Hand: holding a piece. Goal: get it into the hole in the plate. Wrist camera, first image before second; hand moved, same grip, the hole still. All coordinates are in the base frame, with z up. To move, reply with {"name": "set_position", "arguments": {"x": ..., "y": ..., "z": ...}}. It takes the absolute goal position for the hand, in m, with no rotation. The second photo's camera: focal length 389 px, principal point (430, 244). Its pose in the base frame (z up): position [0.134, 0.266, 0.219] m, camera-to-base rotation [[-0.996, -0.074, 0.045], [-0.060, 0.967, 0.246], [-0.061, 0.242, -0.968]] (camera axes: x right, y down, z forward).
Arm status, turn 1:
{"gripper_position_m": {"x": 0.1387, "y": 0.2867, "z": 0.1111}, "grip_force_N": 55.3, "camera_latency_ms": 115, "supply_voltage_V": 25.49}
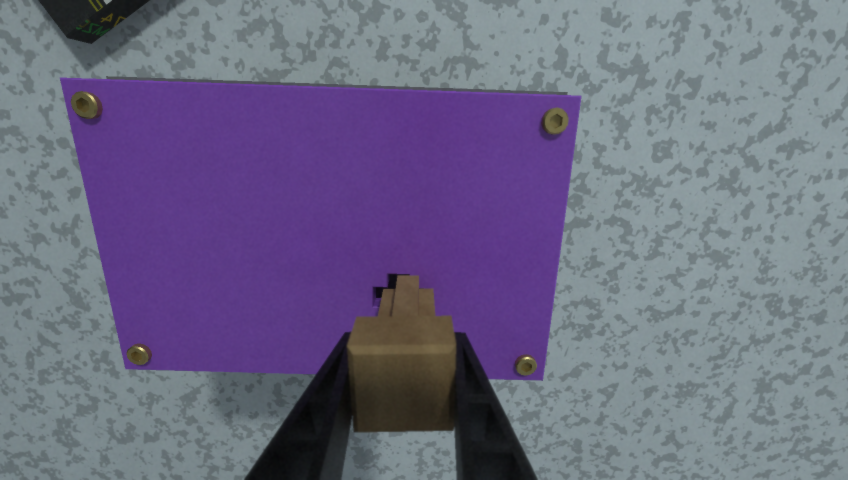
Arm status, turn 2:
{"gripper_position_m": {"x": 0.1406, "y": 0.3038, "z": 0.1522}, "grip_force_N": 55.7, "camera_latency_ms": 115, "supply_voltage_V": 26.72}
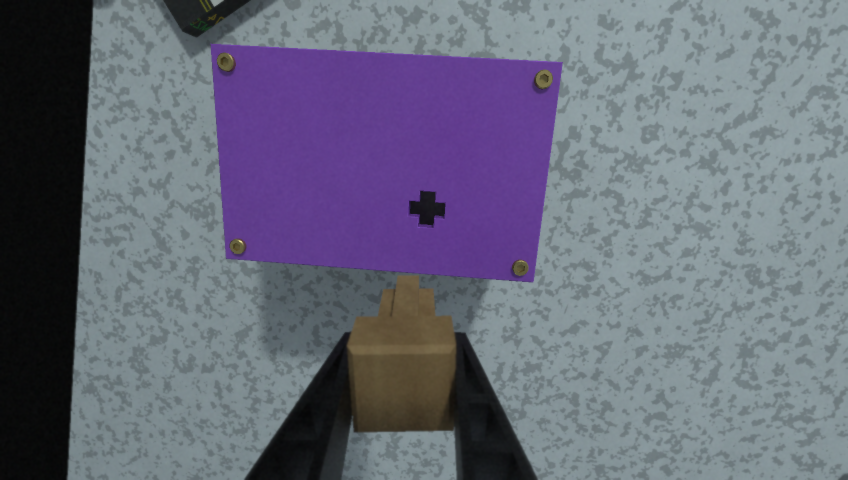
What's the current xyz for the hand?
{"x": 0.1406, "y": 0.3038, "z": 0.1522}

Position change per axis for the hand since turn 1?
{"x": 0.0019, "y": 0.0171, "z": 0.0411}

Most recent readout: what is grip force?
55.7 N

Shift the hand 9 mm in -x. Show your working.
Now at {"x": 0.1406, "y": 0.3038, "z": 0.1522}
Move by {"x": -0.0090, "y": 0.0000, "z": 0.0000}
x: 0.1406 - 0.0090 = 0.1316
y: 0.3038 + 0.0000 = 0.3038
z: 0.1522 + 0.0000 = 0.1522
So: {"name": "set_position", "arguments": {"x": 0.1316, "y": 0.3038, "z": 0.1522}}
